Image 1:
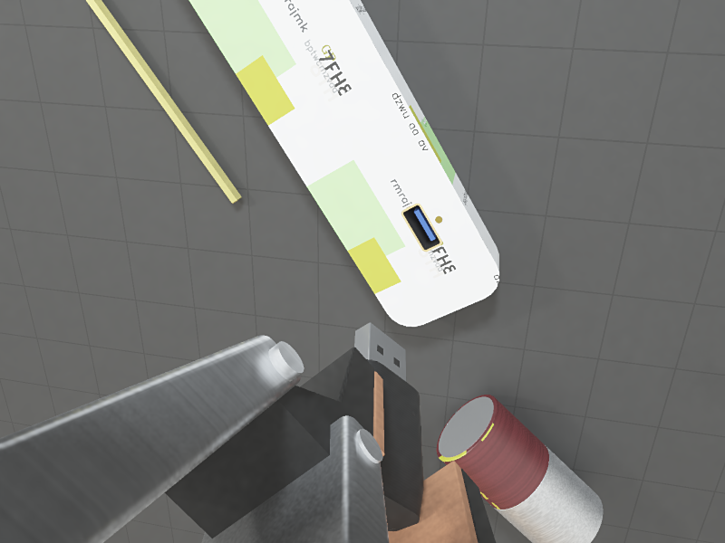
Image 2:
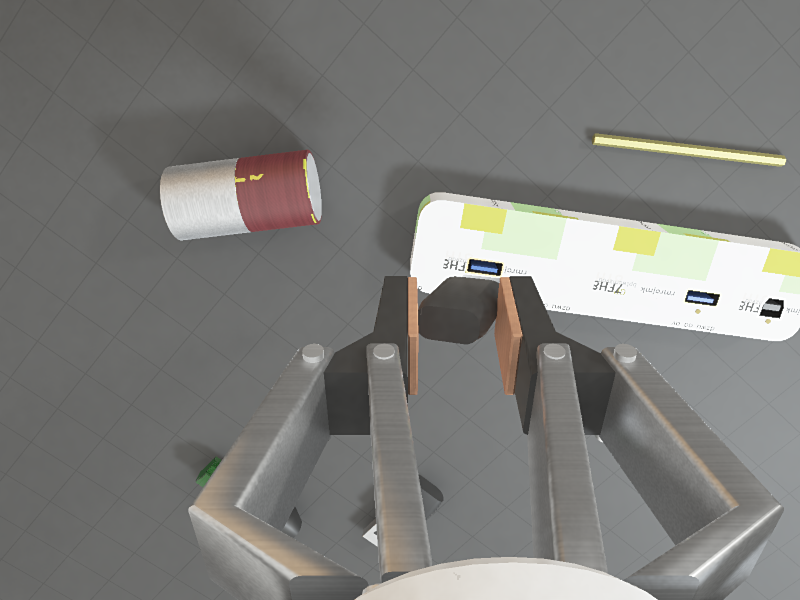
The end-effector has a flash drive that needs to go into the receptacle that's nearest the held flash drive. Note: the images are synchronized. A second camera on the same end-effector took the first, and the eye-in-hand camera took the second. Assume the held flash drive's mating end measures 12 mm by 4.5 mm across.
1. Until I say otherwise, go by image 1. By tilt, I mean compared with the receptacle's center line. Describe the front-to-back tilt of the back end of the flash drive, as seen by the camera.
Leaning away from the camera

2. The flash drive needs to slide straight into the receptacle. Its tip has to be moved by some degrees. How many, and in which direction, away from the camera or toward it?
14.4 degrees, away from the camera.

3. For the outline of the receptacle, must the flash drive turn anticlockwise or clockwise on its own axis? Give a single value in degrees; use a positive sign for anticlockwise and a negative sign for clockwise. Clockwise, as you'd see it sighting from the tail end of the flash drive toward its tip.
-8.4

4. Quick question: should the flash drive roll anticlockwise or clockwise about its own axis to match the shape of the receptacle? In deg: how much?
clockwise, 8.4 degrees

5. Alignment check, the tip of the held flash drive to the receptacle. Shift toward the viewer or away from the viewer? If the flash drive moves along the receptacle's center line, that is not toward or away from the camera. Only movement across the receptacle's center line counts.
toward

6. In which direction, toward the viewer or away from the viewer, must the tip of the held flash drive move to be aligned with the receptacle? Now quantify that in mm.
toward, 11 mm

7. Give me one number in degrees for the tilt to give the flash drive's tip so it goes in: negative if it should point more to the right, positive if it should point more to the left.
-13.5°
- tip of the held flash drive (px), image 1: [380, 340]
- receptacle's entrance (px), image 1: [421, 227]
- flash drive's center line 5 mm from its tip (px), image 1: [380, 357]
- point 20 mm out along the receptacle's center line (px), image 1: [412, 256]
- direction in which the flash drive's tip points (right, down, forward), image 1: [0.03, -0.66, 0.75]
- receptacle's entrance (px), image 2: [485, 267]
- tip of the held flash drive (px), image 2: [482, 283]
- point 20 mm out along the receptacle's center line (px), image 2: [491, 286]
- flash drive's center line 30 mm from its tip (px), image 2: [456, 314]
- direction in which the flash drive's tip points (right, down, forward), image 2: [0.33, -0.28, 0.90]
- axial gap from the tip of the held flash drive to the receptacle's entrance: 43 mm
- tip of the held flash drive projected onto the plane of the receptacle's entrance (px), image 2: [469, 242]
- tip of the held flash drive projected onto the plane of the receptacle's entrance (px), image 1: [407, 262]
